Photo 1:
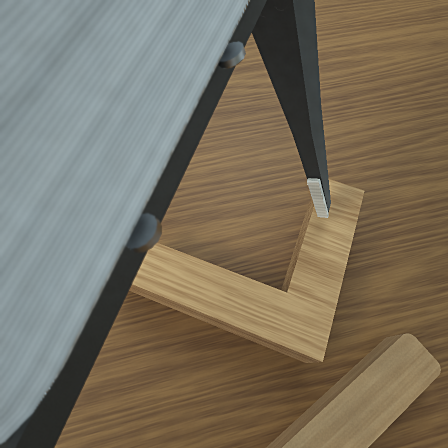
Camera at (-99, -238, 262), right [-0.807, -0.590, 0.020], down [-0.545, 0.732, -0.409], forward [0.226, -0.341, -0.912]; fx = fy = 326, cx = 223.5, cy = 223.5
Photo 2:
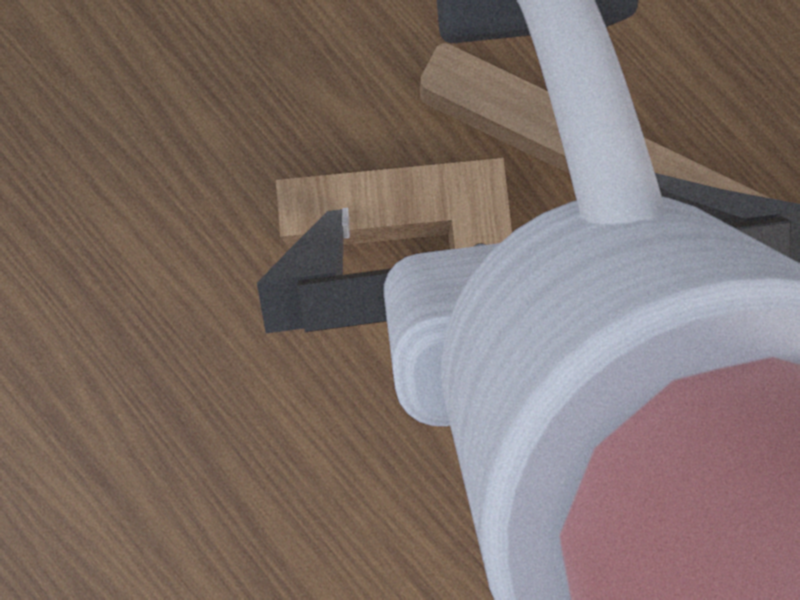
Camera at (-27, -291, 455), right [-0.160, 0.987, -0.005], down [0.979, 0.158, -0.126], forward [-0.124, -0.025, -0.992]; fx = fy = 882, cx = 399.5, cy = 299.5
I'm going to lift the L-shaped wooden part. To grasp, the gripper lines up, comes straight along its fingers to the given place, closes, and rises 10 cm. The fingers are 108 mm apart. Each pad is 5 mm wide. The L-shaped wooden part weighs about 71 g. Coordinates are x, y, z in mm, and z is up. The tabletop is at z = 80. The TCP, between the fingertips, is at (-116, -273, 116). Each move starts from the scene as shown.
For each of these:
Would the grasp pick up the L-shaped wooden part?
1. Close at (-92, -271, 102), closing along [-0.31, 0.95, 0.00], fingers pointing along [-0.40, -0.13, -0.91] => Yes.
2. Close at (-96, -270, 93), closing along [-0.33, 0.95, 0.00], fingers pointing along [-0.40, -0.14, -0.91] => Yes.
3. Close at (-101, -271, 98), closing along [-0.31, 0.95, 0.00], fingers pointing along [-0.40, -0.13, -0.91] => Yes.
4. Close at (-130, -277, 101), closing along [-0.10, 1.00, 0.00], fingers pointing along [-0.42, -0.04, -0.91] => No.
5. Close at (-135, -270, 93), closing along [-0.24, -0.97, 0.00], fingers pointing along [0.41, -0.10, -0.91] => No.
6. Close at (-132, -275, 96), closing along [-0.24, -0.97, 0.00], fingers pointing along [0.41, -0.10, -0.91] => No.
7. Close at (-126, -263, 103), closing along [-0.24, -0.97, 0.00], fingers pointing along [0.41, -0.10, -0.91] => No.
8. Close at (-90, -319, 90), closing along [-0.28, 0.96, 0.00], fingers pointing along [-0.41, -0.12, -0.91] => No.
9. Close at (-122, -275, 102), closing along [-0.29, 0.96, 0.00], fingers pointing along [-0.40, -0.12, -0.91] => No.
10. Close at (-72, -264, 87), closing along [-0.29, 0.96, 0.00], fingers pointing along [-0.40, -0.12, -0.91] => Yes.
